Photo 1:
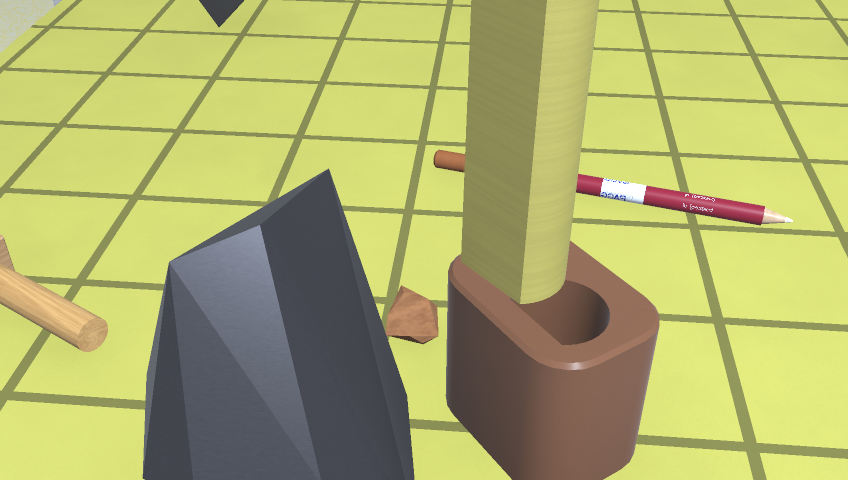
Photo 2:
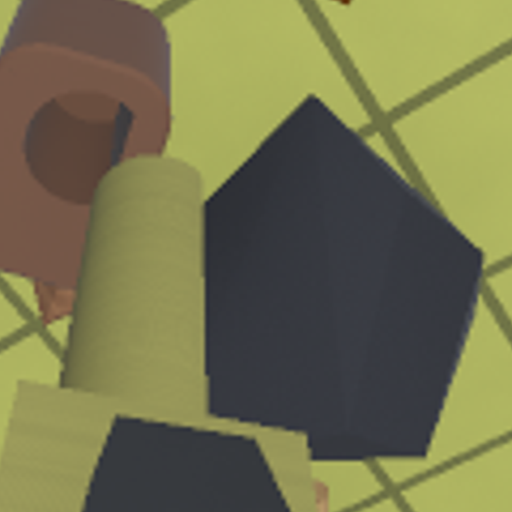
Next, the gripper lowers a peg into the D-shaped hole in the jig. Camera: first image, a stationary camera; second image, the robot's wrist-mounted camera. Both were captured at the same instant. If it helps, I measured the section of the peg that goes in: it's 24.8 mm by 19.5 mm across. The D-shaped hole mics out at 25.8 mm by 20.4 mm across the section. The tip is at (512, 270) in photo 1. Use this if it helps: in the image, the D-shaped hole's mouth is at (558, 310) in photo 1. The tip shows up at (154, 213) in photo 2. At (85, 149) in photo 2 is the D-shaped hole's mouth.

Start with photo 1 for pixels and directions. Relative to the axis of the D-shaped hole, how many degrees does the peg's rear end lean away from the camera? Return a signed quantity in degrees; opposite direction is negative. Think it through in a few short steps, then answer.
If it were straight, the peg would be seen about 53° from end-on
It's seen about 54° from end-on
Its rear end leans 54 - 53 = 1° away from the camera, so its tip points towards the camera
Answer: +1

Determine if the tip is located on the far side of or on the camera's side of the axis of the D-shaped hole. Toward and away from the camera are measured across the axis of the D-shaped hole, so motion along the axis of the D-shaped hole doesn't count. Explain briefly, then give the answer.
Photo 1: tip at (512, 270), D-shaped hole at (558, 310)
Photo 2: tip at (154, 213), D-shaped hole at (85, 149)
Let g be the gap along the axis, d the offset away from photo 1's camera, and s the offset to the right in photo 1
s ≈ -12.0 mm
In photo 1 it looks 7.8 mm out along the axis: 0.77 g + 0.64 d + 0.02 s = 7.8
In photo 2 it looks 15.2 mm across the axis (right is positive): -0.76 d - 0.65 s = 15.2
Solving: g = 18.5 mm, d = -9.7 mm
Answer: camera's side

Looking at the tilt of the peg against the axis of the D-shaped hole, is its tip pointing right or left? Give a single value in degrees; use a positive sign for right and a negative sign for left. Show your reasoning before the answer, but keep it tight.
Tip at (512, 270)
50 mm back along its center line: (528, 71)
If it were straight, that would be at (526, 73)
The difference has a component of 1.7 px right
At about 4.99 px/mm, that's 1.7 / 4.99 = 0.3 mm
Its rear end leans asin(0.3 / 50) = 0° that way
Answer: 0

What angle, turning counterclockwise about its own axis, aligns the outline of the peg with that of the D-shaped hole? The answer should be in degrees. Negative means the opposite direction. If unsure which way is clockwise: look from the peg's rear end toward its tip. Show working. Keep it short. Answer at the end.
Across its tip, its midline runs from (477, 247) to (549, 296)
Matched to the D-shaped hole, that would run from (481, 245) to (545, 298)
So it's rolled about 6° counterclockwise
Answer: -6
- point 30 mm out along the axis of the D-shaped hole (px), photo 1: (569, 211)
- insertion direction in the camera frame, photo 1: [0.00, 0.81, 0.58]
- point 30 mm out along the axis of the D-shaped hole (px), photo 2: (75, 214)
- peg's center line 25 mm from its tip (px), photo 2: (149, 278)
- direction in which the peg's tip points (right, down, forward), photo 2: [0.05, -0.49, 0.87]
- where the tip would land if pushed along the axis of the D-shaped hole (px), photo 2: (154, 173)
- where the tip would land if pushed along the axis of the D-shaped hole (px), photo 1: (507, 330)

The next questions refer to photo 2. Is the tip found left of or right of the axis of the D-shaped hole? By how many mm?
14.9 mm right

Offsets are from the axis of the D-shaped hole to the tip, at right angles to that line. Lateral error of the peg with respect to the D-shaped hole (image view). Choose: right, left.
Right
